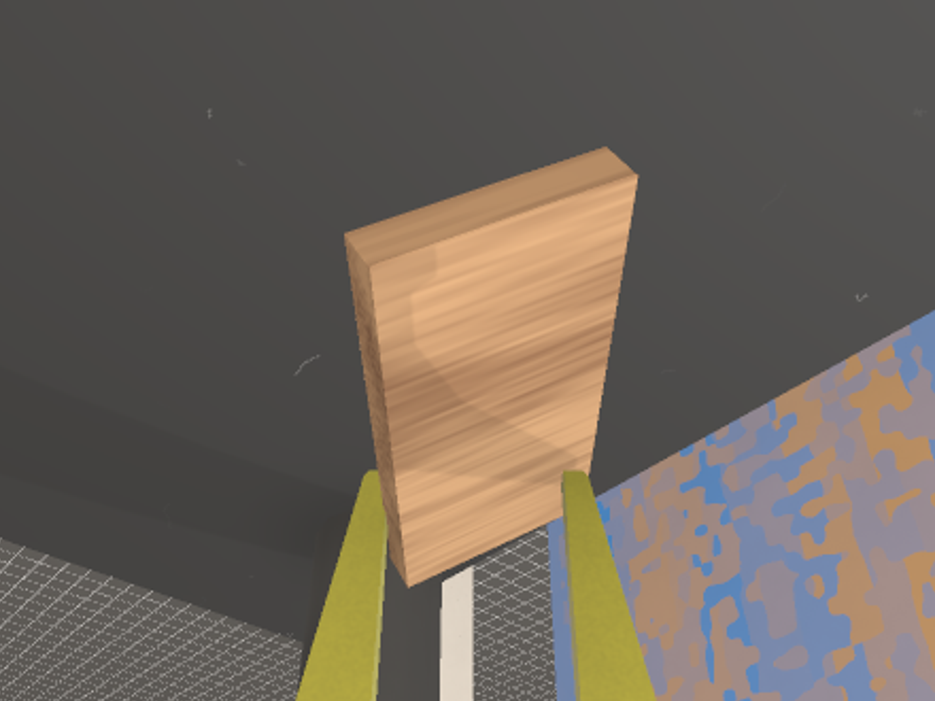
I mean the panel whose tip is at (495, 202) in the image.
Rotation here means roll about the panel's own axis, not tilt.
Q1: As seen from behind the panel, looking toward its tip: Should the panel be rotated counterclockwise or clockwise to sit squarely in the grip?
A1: Counterclockwise
